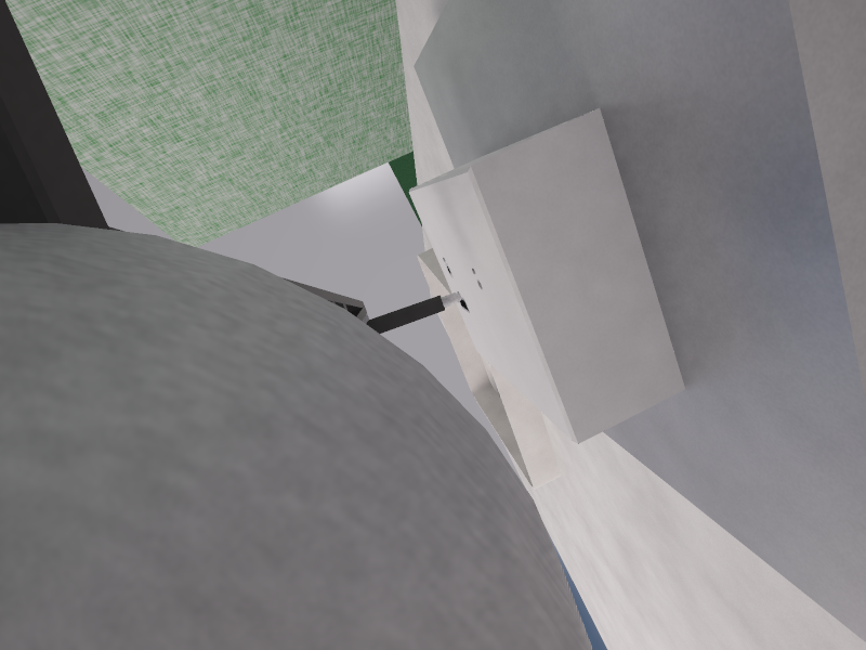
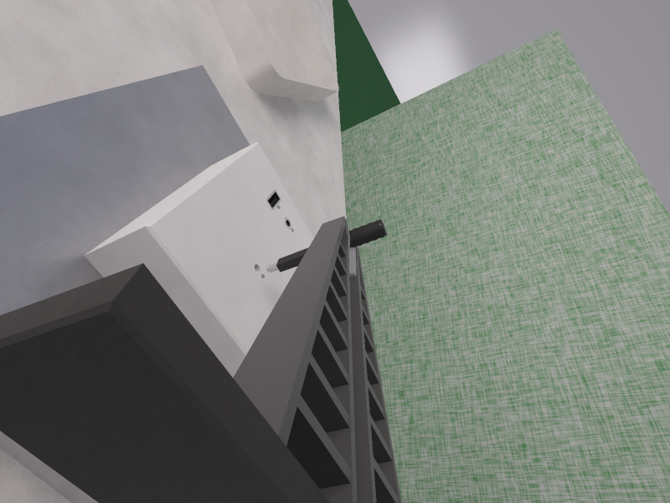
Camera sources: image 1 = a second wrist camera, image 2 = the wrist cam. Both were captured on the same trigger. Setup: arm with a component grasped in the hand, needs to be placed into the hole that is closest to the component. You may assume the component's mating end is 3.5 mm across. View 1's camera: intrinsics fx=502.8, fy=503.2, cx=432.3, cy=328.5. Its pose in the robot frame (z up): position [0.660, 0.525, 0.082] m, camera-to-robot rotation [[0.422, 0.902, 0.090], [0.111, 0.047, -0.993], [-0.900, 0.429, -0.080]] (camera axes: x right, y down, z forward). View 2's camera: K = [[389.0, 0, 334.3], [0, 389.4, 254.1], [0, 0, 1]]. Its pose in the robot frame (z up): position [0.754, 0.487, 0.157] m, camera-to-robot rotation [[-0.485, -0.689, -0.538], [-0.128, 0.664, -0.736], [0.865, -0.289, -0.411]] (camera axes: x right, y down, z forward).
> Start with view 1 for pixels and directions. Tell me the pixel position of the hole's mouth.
(479, 284)
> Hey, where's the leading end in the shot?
(460, 296)
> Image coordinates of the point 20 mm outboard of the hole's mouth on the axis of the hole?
(424, 310)
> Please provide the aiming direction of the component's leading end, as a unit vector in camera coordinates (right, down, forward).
[0.94, -0.33, -0.07]
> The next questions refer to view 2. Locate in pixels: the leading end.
(267, 269)
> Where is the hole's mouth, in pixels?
(257, 268)
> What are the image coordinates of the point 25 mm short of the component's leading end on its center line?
(317, 251)
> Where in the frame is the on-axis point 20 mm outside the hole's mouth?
(292, 256)
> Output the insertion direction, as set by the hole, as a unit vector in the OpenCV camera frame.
[-0.86, 0.29, 0.41]
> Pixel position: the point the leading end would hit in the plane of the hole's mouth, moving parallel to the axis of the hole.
(253, 274)
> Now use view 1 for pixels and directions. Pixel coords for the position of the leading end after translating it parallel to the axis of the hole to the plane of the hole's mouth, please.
(483, 285)
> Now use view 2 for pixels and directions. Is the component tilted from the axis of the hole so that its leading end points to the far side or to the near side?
near side
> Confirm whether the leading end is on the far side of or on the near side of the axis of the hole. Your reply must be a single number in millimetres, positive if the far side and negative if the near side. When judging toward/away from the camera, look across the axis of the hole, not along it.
-4.3
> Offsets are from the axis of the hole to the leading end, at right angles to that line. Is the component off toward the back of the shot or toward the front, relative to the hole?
Toward the front
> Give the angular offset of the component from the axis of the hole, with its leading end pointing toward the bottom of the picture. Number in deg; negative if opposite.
+1
